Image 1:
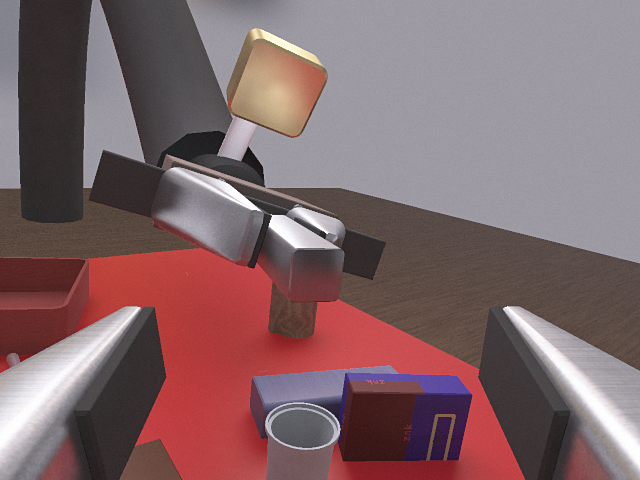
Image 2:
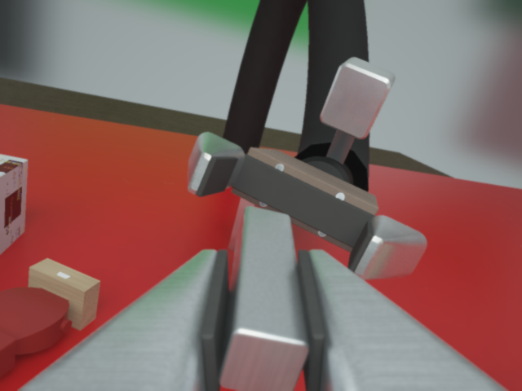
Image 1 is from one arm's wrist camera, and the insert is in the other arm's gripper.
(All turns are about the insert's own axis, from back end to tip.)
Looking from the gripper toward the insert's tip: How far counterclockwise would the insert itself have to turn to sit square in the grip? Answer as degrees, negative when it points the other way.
+14.6

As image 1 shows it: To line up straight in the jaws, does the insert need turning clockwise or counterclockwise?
Clockwise

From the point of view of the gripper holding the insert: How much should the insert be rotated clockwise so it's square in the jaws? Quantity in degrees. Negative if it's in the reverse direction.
-14.6

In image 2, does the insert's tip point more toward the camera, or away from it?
Away

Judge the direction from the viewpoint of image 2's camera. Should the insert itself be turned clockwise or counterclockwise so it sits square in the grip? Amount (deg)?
Counterclockwise, 14.6 deg
